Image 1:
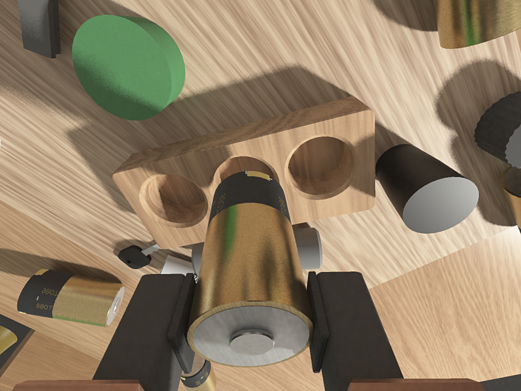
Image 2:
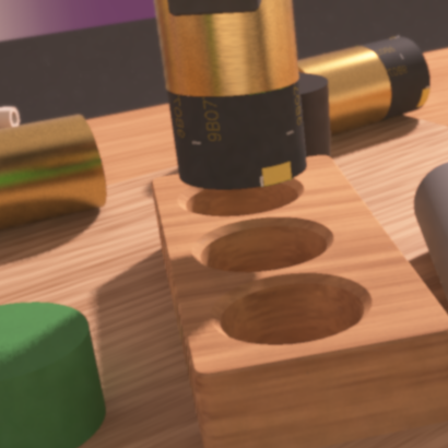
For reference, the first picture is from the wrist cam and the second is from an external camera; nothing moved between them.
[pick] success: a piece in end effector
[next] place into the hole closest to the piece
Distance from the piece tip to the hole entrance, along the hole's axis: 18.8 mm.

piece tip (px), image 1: (249, 202)
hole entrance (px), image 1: (244, 186)
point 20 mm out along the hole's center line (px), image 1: (241, 209)
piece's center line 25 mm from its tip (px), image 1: (250, 240)
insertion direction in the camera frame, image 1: [0.01, -0.56, 0.83]
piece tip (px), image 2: (243, 172)
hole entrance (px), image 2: (263, 242)
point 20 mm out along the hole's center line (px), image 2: (255, 171)
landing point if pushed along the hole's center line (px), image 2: (251, 238)
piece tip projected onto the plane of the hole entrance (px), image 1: (251, 181)
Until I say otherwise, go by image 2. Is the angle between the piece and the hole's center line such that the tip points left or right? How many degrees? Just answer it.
0°
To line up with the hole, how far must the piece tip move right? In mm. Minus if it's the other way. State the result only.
2.9
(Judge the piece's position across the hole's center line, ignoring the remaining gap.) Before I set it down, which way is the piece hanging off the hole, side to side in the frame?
Left
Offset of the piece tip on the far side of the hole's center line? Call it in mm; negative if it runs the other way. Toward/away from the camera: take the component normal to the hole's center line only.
4.1
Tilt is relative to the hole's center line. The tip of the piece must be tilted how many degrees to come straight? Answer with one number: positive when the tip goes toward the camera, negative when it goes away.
-3°
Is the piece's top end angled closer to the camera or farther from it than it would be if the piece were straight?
It's angled farther from the camera.
